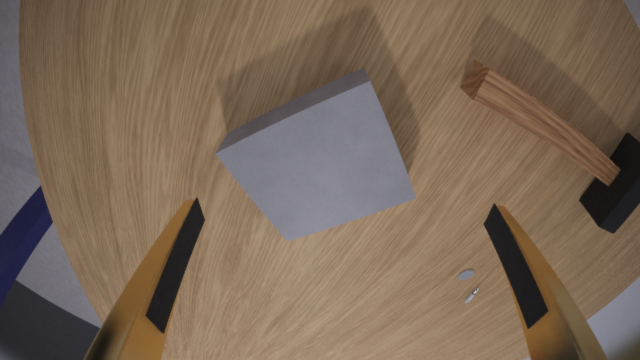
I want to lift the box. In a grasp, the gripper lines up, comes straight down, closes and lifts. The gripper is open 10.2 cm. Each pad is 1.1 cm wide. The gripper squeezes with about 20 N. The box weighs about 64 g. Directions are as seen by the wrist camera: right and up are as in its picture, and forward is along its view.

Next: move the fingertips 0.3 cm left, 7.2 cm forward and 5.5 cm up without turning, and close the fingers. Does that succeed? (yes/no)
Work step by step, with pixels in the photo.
Open fingertips: (246, 104) and (416, 108)
Their height above the table: 1.7 cm
Way in: clear.
The fingers overlap it by 0.9 cm from their tips.
They meet a corner or a slope.
That's too steep for friction to hold.
Answer: no

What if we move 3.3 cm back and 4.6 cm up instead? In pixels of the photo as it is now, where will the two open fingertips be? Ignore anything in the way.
(161, 38) and (539, 58)

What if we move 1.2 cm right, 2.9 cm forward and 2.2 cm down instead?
(254, 252) and (474, 252)

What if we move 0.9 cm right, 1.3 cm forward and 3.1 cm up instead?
(237, 124) and (488, 134)

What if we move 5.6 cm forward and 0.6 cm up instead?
(242, 187) and (433, 192)
